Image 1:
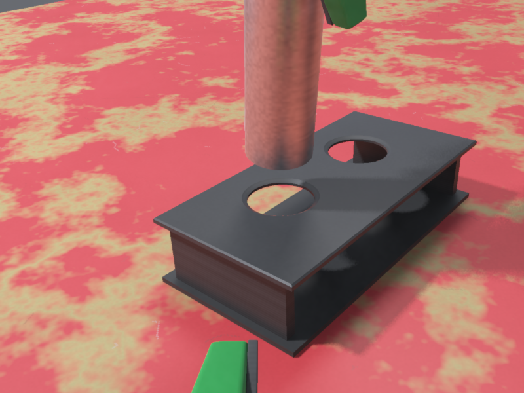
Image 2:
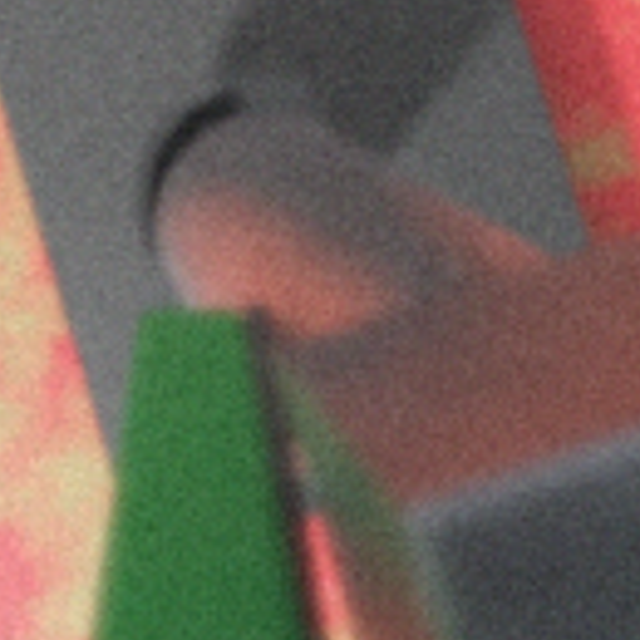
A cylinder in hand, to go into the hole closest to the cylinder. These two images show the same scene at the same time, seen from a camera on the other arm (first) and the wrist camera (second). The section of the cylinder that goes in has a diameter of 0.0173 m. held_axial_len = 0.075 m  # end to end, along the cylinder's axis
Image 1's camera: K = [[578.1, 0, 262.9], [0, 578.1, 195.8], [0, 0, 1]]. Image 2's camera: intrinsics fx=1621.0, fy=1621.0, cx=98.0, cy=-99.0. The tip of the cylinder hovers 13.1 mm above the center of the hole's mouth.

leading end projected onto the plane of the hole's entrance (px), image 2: [255, 194]
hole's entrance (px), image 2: [255, 193]
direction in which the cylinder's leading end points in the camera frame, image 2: [-0.13, -0.01, 0.99]
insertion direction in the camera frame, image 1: [0.04, 0.87, 0.49]
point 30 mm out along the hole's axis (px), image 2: [286, 268]
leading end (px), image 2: [267, 223]
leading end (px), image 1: [278, 150]
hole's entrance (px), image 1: [280, 195]
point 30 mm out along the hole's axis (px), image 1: [277, 86]
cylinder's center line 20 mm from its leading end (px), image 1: [281, 78]
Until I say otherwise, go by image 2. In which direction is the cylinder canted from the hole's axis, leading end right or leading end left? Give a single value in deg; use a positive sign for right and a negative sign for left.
-8.8
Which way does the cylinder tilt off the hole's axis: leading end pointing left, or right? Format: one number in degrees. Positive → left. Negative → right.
+8.8
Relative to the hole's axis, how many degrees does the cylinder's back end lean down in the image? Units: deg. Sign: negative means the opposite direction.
+1.6
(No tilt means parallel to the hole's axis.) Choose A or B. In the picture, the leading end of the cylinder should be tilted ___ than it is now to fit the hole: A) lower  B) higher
A
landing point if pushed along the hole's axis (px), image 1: [280, 196]
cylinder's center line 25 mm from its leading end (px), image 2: [360, 308]
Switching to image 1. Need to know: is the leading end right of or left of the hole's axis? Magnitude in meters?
0.000 m
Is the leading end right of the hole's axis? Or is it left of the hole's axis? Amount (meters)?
0.000 m
